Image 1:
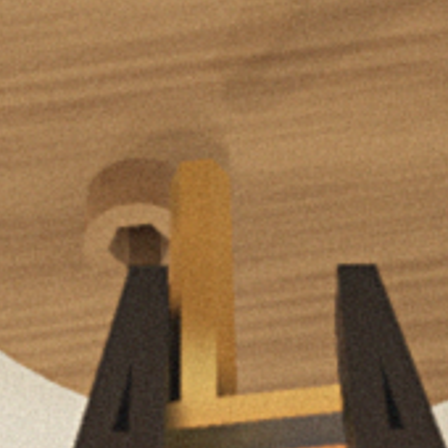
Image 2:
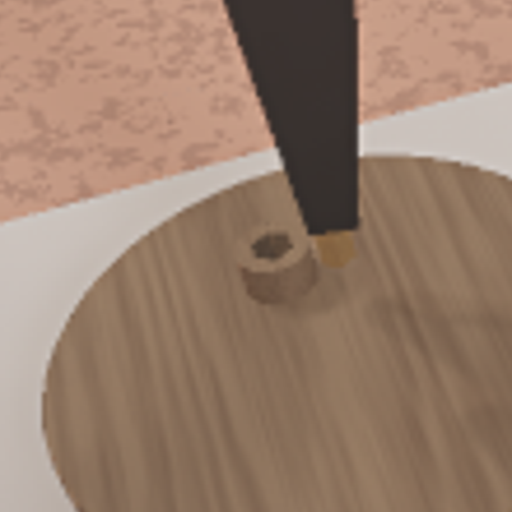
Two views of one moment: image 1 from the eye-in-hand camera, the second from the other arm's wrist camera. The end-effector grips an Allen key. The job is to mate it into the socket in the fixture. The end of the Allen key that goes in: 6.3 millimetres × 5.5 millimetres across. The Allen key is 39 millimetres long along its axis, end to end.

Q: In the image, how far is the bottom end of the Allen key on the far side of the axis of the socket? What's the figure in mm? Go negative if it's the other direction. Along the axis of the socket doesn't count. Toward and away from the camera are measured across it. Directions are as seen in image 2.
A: -7.7
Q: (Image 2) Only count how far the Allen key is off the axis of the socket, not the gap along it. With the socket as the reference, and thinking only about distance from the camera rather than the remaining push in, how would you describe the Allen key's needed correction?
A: Further from the camera
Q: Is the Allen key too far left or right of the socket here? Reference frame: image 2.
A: right
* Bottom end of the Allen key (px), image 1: (199, 178)
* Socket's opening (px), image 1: (139, 246)
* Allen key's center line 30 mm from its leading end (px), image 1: (203, 386)
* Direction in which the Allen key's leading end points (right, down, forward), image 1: [-0.01, -0.66, 0.75]
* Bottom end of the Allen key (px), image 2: (338, 256)
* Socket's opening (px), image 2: (272, 246)
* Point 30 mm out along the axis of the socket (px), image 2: (225, 97)
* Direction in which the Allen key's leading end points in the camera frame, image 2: [0.06, 0.70, 0.71]
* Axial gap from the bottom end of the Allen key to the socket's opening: 1.0 mm
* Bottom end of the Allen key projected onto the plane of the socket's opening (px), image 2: (339, 260)
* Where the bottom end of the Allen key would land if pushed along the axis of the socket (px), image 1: (199, 172)
